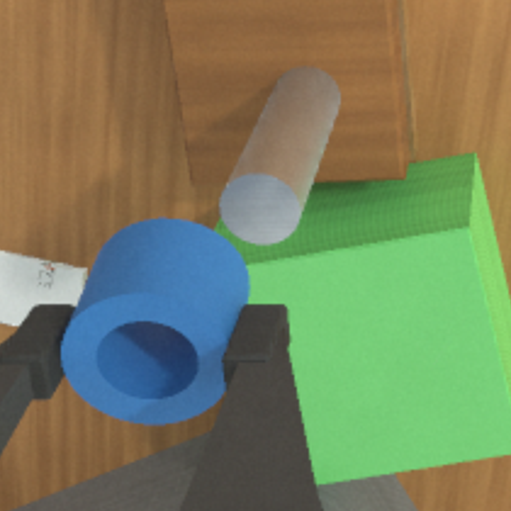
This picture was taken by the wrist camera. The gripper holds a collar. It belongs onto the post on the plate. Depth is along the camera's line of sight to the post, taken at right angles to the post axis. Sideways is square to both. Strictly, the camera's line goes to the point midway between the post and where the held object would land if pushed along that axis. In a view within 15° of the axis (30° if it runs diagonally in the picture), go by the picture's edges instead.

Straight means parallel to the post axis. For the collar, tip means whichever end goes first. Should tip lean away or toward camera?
away

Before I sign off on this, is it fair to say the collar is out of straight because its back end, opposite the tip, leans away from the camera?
Yes

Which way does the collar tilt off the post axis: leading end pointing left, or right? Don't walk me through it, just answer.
left

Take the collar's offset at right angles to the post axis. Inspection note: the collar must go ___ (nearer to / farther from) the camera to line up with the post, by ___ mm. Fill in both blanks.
Nearer to, 7.9 mm

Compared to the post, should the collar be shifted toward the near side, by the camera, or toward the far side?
Toward the near side, 7.9 mm.

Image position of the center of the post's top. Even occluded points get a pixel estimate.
(260, 209)

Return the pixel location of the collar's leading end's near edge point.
(199, 223)

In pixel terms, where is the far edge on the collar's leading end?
(147, 336)

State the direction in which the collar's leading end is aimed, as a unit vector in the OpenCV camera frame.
[-0.08, -0.48, 0.88]

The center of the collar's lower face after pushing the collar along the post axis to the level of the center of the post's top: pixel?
(199, 227)

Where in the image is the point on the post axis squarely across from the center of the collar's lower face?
(238, 261)

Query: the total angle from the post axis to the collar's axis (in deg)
6
